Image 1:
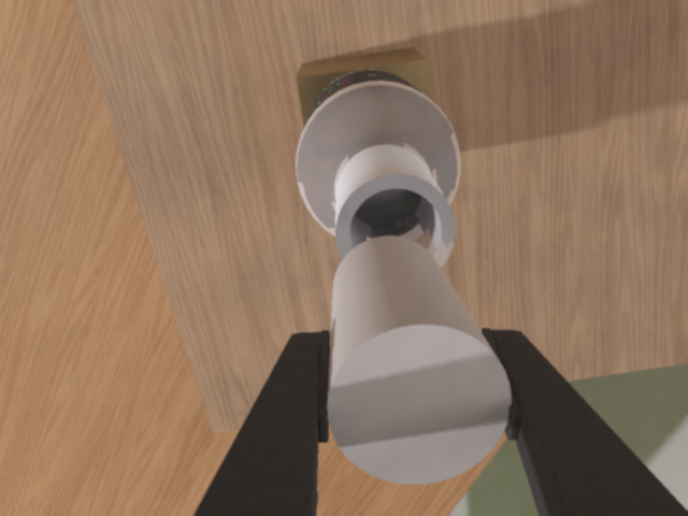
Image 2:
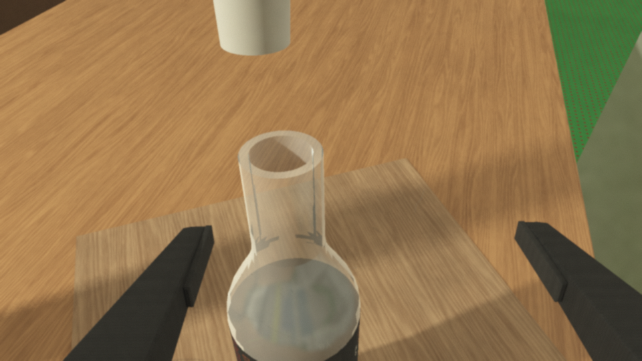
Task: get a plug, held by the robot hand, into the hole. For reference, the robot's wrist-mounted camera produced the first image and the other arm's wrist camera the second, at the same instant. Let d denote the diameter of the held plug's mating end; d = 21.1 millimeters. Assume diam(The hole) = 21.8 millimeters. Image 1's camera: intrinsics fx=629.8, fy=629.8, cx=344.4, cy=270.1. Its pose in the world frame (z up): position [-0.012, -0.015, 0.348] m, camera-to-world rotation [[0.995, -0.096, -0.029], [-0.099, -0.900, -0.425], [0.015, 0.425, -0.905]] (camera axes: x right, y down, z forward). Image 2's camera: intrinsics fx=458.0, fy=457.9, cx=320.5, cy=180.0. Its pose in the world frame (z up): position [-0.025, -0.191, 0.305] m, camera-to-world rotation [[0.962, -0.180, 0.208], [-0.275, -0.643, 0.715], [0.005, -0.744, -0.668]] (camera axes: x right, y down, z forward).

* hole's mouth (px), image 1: (395, 233)
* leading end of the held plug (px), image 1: (388, 288)
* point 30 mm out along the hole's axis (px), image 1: (407, 279)
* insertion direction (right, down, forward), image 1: [0.00, -0.35, 0.94]
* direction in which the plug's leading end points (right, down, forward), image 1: [-0.03, -0.34, 0.94]
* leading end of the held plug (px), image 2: (255, 42)
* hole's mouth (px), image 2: (280, 152)
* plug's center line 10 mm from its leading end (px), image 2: (252, 6)
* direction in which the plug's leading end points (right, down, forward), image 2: [-0.01, 0.80, 0.59]
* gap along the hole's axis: 37.7 mm
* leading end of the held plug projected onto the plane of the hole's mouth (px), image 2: (267, 152)
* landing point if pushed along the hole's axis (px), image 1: (377, 228)
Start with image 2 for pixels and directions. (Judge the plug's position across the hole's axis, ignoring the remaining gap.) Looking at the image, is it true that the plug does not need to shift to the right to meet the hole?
No
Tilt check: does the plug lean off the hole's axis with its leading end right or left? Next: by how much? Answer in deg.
2 deg left
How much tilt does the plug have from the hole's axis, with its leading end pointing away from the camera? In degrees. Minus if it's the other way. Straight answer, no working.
-1
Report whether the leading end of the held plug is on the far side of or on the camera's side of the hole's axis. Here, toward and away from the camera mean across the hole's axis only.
far side
